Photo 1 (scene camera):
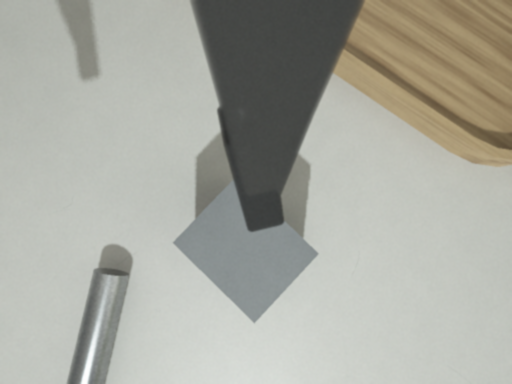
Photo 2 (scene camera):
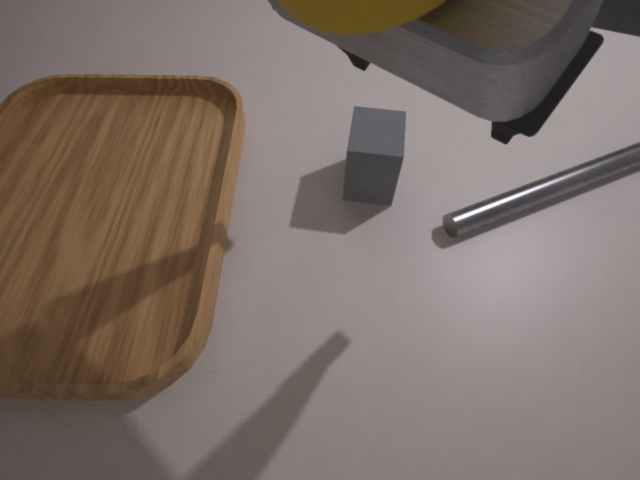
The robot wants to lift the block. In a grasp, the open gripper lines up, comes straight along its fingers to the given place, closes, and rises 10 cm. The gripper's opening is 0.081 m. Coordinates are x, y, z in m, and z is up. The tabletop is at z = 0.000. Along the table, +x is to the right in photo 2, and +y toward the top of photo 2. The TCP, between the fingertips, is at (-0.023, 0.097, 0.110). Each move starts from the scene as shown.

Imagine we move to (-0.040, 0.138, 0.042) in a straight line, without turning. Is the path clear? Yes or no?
Yes

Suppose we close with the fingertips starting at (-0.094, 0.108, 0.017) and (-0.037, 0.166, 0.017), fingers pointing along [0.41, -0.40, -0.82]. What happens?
A finger catches its edge, and pushes it aside.

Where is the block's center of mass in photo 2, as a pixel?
(373, 157)

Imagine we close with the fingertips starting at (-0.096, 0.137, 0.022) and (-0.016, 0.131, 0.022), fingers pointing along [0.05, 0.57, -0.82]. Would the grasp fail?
No

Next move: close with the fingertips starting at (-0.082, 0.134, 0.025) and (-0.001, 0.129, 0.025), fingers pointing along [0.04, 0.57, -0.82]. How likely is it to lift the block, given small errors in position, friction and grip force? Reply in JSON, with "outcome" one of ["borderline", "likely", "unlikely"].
{"outcome": "likely"}

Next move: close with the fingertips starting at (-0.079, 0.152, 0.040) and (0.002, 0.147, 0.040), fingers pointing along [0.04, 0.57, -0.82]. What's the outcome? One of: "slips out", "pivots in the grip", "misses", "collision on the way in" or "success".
success

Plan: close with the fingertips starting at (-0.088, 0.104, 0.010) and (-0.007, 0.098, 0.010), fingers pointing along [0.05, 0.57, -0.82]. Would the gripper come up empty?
Yes

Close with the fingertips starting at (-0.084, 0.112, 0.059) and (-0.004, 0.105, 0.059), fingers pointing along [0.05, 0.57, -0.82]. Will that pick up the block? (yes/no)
no

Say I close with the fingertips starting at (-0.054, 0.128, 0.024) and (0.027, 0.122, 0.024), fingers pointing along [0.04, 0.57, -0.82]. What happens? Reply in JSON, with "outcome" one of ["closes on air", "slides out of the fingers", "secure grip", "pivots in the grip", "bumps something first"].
{"outcome": "bumps something first"}

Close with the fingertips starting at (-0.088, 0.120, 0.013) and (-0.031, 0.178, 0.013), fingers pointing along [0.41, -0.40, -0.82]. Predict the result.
It slips out as the fingers close.

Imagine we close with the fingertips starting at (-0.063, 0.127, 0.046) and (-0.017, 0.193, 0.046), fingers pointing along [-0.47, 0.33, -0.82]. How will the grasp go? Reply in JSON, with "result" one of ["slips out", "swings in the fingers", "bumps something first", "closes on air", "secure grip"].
{"result": "bumps something first"}

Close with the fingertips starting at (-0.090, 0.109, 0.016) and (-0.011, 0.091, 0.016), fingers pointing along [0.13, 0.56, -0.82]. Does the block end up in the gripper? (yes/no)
no

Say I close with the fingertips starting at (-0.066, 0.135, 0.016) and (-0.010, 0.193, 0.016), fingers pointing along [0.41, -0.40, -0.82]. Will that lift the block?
No

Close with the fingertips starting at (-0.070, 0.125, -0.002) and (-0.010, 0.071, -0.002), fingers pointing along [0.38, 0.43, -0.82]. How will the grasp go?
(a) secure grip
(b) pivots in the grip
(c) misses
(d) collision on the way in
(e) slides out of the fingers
d
